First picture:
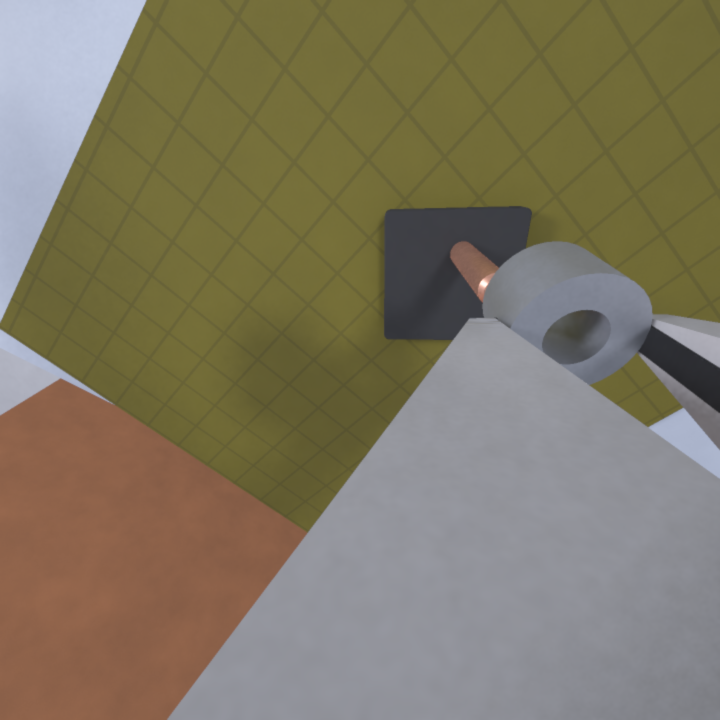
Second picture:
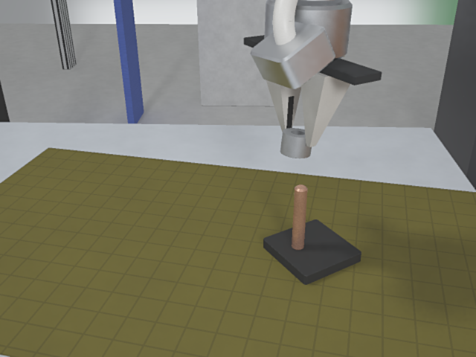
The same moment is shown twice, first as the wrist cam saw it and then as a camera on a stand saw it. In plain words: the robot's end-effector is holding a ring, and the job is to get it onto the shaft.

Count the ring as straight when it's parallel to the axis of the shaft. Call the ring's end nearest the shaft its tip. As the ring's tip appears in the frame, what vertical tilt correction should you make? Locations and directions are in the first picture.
Tip tilted down
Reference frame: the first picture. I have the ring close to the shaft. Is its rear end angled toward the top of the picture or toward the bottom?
Bottom
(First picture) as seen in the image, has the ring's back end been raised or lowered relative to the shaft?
it's been lowered.
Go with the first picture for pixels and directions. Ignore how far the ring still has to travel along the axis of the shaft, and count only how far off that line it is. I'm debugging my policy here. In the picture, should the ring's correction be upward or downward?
Downward
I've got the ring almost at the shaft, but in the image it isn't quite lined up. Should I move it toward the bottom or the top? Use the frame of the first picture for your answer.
bottom
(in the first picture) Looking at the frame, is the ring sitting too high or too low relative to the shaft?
Too high
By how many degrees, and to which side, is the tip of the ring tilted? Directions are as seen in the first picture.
2° to the left
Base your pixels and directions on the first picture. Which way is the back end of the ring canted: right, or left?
It's canted right.
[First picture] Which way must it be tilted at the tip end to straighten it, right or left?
right
